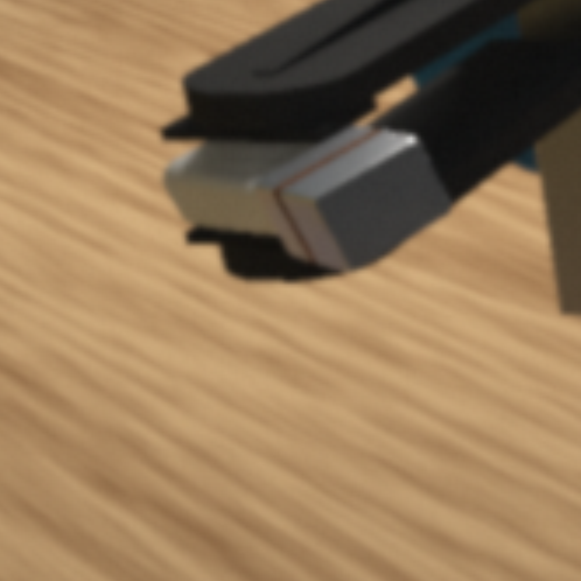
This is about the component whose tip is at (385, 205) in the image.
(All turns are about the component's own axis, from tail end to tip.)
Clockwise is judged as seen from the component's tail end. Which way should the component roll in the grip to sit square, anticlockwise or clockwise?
anticlockwise
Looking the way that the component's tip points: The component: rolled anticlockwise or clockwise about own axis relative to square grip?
clockwise
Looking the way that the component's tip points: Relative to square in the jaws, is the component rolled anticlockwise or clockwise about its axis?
clockwise
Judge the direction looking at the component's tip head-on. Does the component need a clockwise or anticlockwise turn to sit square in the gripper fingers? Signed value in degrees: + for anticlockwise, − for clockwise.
-16
